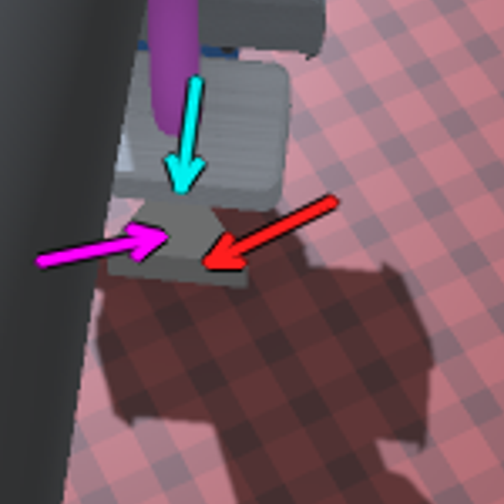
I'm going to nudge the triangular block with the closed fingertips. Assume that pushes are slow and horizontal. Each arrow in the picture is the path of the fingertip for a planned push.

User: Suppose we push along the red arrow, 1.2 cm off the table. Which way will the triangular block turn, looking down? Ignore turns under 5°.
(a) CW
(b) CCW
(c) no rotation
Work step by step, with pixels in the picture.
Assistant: The push goes from (331, 201) to (210, 262).
In the picture, it goes mostly left.
The center of mass is at (177, 236). Projected to the push's height, it's at (177, 230).
The push's line passes below the center of mass.
Pushing left, below the center of mass, turns it clockwise.
Answer: a
